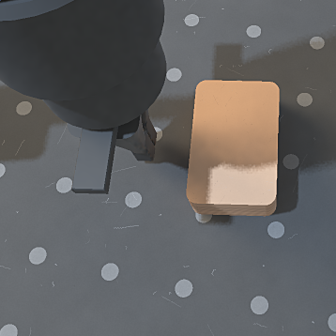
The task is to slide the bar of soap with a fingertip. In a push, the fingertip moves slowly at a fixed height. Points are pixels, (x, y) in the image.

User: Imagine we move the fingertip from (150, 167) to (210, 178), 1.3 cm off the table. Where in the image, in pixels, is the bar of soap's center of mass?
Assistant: (235, 147)

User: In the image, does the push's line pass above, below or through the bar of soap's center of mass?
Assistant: Below it

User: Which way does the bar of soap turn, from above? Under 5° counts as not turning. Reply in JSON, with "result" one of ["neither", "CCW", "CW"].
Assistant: {"result": "CCW"}
